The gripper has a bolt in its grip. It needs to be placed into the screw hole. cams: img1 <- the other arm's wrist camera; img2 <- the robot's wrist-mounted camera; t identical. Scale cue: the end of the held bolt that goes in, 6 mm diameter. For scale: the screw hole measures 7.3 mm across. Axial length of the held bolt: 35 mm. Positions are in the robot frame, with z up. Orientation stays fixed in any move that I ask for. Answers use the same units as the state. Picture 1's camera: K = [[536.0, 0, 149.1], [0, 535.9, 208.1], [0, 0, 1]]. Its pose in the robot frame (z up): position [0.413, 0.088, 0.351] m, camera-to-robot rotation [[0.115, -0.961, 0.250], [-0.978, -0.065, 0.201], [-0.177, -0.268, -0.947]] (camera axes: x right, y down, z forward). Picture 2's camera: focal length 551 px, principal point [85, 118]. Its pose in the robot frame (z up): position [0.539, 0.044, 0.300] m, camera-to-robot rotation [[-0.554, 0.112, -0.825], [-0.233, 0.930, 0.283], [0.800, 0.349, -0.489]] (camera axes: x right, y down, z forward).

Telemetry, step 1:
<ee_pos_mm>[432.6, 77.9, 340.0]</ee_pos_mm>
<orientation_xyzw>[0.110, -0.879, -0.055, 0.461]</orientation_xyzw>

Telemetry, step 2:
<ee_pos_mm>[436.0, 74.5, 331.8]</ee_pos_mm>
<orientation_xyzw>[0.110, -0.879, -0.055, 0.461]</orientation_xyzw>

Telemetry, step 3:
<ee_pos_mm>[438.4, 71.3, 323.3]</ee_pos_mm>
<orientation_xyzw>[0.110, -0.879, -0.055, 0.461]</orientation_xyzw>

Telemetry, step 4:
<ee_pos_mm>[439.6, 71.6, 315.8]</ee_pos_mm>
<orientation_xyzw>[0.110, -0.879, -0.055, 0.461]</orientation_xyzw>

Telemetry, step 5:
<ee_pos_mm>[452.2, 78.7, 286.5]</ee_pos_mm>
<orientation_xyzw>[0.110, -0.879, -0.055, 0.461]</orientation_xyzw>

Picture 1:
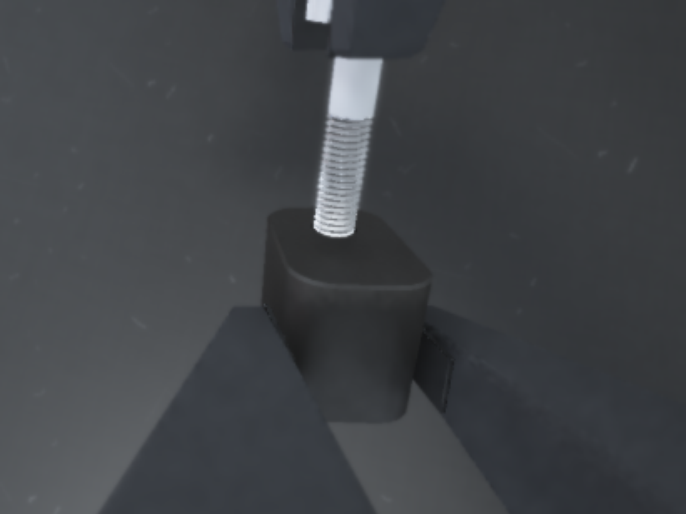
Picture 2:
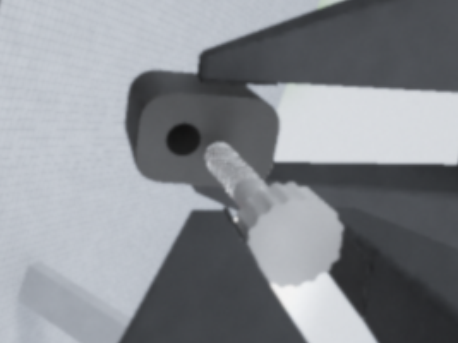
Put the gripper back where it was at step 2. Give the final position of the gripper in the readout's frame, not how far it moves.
[436.0, 74.5, 331.8]
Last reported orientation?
[0.110, -0.879, -0.055, 0.461]
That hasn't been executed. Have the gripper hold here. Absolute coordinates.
[452.2, 78.7, 286.5]
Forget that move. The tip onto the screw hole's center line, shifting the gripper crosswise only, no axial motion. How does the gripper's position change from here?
[4.2, -1.0, -5.8]
